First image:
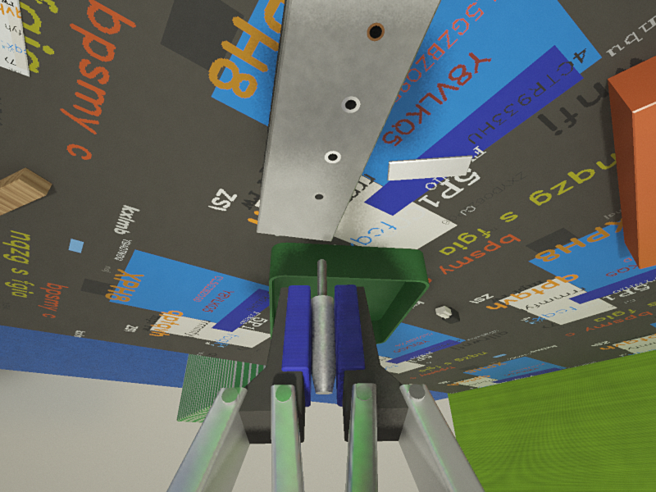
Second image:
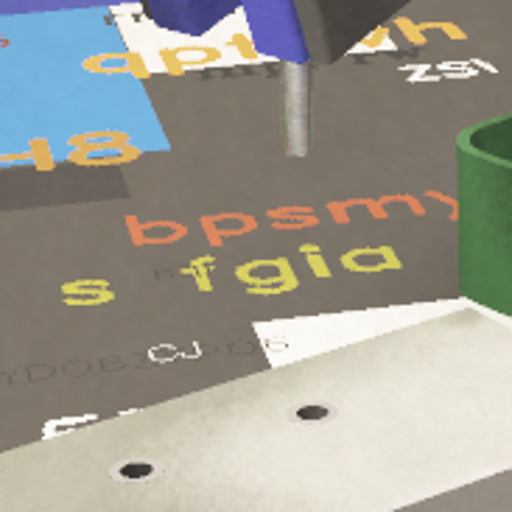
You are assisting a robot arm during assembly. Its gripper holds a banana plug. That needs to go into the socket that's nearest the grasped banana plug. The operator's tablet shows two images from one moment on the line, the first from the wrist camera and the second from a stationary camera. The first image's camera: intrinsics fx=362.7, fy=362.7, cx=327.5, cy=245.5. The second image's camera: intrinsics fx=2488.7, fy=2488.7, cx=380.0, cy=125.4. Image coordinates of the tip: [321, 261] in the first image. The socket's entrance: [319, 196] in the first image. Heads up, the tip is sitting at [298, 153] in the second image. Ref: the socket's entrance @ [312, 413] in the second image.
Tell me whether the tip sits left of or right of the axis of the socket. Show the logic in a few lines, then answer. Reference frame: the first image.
Tip at [321, 261], socket at [319, 196]
Gap along the axis ≈ 35.8 mm
Pushed straight in, it lands at [320, 197]
Its miss has a component of 1.9 px right
Scale that way ≈ 2.07 px/mm
Offset = 1.9 / 2.07 = 0.9 mm
=> right
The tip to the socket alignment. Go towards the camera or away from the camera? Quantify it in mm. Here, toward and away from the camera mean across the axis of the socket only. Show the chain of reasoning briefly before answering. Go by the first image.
The first image: tip at [321, 261], socket at [319, 196]
The second image: tip at [298, 153], socket at [312, 413]
Let g be the gap along the axis, d the offset away from the first image's camera, and s the offset to the right in the first image
s ≈ 0.9 mm
In the first image it looks 27.4 mm out along the axis: 0.76 g + 0.65 d = 27.4
In the second image it looks -0.4 mm across the axis (right is positive): 0.7 d - 0.71 s = -0.4
Solving: g = 35.8 mm, d = 0.3 mm
=> towards, 0.3 mm
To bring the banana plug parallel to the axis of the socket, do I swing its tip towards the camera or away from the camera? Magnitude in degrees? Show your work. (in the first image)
If it were straight, the banana plug would be seen about 60° from end-on
It's seen about 61° from end-on
Its rear end leans 61 - 60 = 1° away from the camera, so its tip points towards the camera
=> away, 1 deg
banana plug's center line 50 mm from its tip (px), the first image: [323, 382]
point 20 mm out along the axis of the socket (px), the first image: [319, 230]
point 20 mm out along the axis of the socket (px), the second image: [306, 271]
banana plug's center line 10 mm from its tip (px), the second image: [296, 77]
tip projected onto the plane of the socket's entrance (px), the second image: [309, 410]
